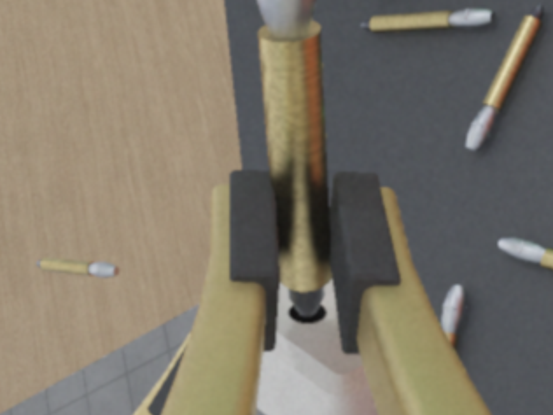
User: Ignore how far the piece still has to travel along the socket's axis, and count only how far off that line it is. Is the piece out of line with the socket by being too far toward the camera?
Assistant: Yes
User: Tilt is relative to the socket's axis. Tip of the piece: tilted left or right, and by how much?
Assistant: Right by 2°
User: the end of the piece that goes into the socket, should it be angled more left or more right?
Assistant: left
